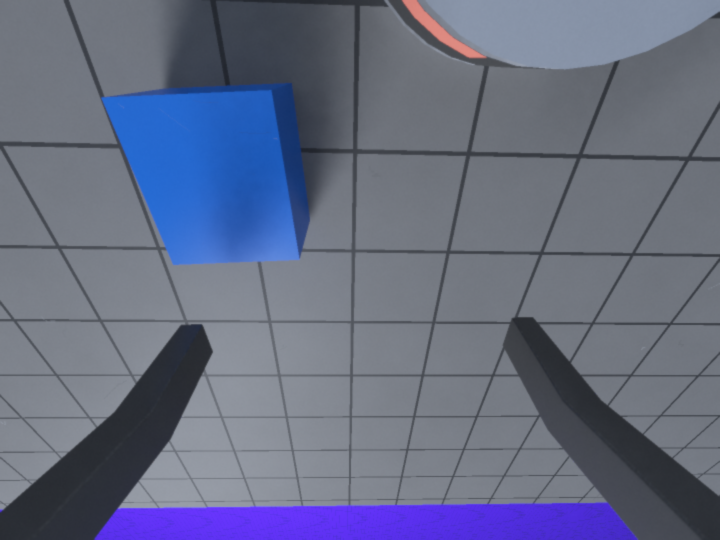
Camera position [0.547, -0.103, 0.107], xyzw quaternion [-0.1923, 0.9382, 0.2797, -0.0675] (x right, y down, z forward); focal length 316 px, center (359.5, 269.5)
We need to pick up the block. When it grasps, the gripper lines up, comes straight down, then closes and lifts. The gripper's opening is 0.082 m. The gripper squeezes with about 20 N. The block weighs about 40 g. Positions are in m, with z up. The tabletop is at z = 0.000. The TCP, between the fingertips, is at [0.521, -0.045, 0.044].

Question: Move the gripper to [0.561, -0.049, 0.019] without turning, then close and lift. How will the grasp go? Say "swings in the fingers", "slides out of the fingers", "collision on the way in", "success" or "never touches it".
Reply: success

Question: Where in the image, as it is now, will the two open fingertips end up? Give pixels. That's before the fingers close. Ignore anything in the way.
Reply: [108, 234] and [376, 229]

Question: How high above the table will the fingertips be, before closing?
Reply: 0.019 m

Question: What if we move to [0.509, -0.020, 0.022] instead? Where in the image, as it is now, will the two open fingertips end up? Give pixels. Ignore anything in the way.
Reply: [251, 348] and [466, 343]
